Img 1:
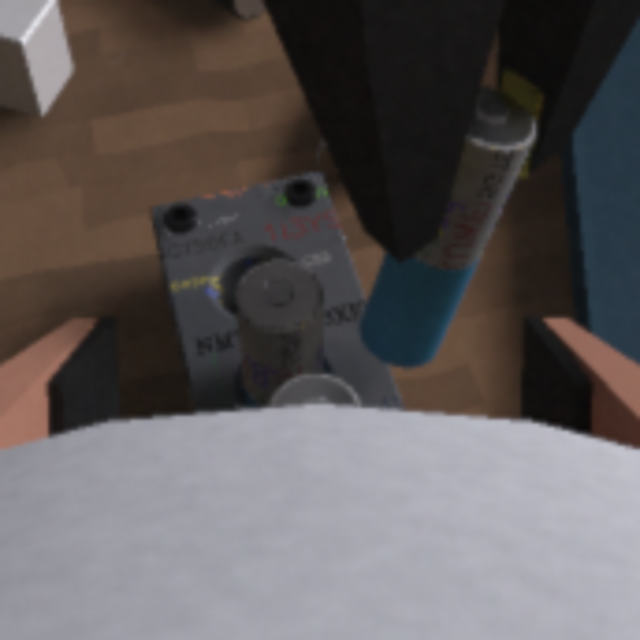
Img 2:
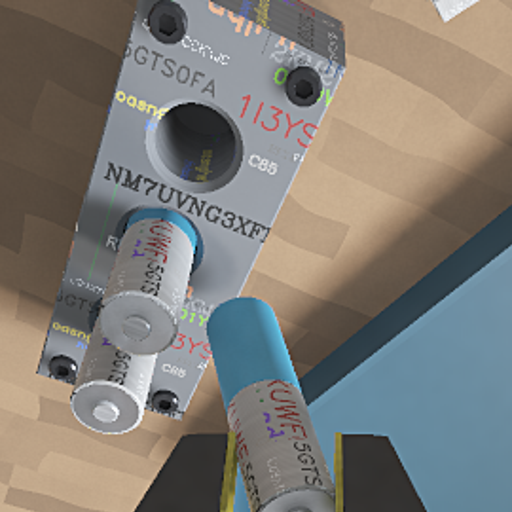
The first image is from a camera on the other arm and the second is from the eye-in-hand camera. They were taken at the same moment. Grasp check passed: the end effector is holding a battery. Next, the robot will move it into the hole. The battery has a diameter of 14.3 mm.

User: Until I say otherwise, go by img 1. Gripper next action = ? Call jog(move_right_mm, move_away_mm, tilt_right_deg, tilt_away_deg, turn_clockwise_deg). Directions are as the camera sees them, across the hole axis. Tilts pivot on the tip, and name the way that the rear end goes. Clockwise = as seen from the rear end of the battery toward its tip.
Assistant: jog(-25.7, 19.6, -13, -7, 0)
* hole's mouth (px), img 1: (255, 283)
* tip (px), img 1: (398, 336)
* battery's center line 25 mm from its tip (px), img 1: (439, 235)
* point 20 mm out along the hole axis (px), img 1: (250, 217)
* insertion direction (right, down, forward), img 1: [0.01, 0.62, 0.79]
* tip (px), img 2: (240, 324)
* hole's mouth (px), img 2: (194, 147)
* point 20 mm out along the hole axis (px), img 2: (181, 200)
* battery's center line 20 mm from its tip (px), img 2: (260, 391)
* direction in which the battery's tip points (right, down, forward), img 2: [-0.23, -0.72, 0.65]
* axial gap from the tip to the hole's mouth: 12 mm
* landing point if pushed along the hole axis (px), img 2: (244, 292)
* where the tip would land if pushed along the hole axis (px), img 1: (395, 371)
